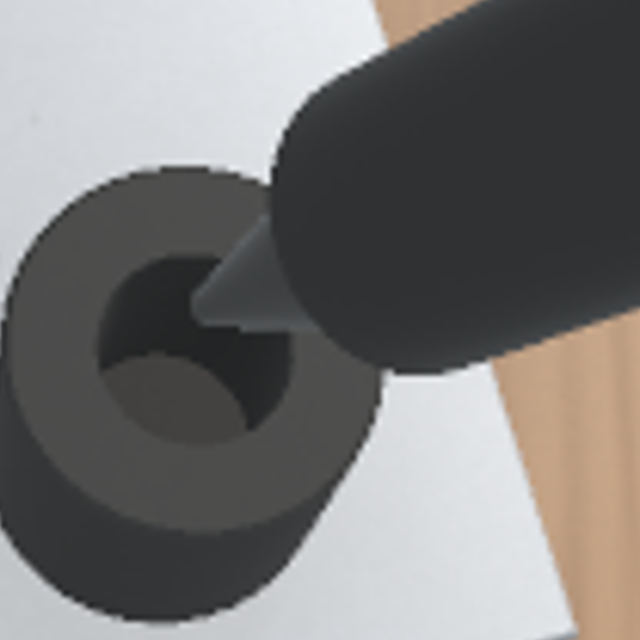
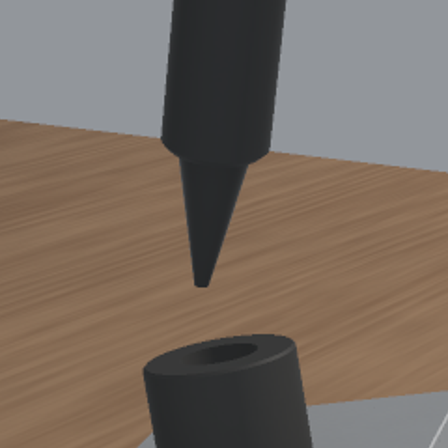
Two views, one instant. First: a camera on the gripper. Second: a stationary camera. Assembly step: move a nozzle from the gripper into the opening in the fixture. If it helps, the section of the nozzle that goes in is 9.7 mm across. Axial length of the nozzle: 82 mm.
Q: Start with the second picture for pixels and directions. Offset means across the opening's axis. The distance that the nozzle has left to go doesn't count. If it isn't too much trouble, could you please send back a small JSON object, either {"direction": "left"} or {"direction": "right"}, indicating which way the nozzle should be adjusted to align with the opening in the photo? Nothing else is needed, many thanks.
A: {"direction": "right"}

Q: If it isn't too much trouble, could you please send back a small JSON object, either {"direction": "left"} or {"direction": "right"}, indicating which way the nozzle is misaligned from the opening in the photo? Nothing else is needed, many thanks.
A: {"direction": "left"}

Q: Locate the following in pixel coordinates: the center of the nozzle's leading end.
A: (201, 284)

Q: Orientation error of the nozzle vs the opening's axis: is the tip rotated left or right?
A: Left

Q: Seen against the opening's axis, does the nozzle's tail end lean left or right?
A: Right

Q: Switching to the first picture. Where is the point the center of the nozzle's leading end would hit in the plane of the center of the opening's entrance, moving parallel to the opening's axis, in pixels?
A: (187, 361)

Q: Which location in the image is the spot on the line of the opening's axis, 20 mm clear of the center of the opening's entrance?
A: (241, 229)

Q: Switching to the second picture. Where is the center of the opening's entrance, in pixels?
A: (219, 354)

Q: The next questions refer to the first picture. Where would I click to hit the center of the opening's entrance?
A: (195, 349)

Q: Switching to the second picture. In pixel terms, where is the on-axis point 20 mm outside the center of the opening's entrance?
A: (194, 208)

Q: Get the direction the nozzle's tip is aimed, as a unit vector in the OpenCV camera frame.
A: [-0.14, 0.93, 0.35]

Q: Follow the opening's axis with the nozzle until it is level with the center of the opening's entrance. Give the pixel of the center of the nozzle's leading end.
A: (213, 355)

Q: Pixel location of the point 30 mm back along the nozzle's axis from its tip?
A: (222, 71)

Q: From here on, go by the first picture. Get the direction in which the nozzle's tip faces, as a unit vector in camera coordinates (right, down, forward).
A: [-0.52, 0.05, 0.85]

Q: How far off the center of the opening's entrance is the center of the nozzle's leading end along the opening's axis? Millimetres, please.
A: 9.7 mm

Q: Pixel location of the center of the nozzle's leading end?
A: (207, 307)

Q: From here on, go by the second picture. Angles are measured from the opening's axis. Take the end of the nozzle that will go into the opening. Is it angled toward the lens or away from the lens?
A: Away from the lens

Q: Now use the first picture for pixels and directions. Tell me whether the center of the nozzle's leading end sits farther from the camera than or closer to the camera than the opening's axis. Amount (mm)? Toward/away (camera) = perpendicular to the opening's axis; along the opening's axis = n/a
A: Closer, 0.8 mm

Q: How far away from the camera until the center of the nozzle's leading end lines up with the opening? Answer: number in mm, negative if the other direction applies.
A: 0.8
